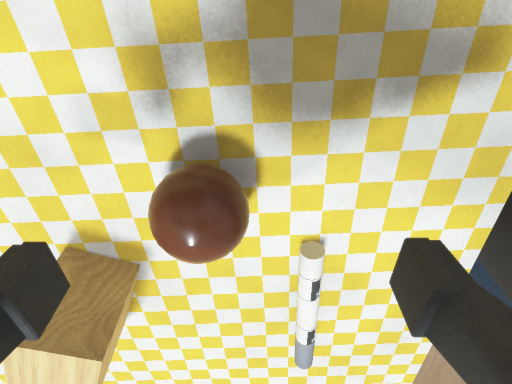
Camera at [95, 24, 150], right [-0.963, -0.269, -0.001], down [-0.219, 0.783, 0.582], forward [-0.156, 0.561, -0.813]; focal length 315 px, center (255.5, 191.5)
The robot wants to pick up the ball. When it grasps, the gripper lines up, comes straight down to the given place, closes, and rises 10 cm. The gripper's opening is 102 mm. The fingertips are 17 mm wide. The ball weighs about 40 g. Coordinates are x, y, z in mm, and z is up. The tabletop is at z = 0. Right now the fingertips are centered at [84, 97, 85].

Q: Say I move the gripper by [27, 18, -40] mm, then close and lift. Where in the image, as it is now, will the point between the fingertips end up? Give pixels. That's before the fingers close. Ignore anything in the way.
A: [163, 207]

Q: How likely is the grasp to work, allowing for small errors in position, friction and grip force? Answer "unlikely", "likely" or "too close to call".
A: unlikely

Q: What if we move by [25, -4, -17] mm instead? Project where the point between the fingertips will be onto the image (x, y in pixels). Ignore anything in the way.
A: [159, 201]

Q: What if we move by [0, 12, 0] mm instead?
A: [217, 287]
